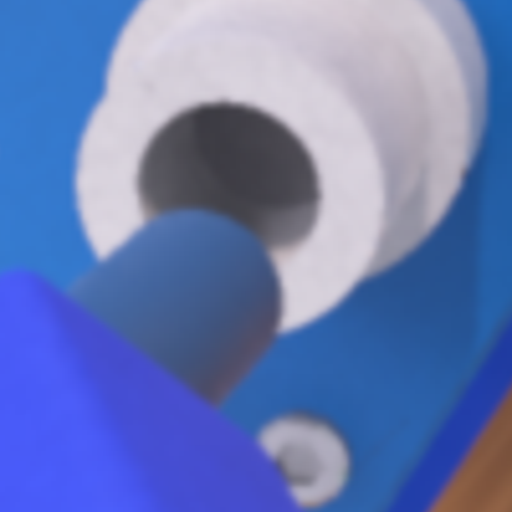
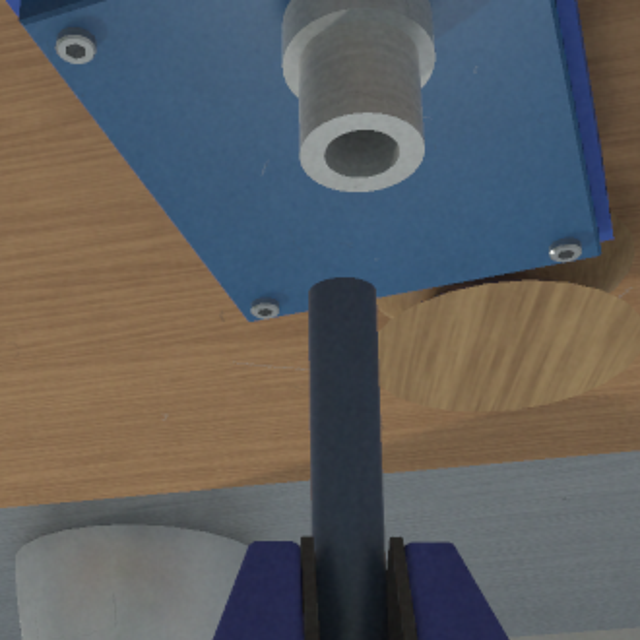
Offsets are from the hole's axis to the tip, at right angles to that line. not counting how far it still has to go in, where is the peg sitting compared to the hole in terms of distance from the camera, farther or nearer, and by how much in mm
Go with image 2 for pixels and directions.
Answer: nearer, 1.3 mm

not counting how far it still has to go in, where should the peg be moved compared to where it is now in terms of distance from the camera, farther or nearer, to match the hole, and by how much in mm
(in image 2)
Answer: farther, 1.3 mm

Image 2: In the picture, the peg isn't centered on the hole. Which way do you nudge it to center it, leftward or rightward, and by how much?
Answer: Rightward, 2.9 mm

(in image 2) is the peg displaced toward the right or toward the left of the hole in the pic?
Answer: toward the left

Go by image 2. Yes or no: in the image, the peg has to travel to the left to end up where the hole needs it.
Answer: No

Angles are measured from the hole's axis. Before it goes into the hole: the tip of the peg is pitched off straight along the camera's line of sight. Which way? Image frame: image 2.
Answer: Toward the lens

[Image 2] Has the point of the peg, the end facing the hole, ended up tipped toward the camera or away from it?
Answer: Toward the camera
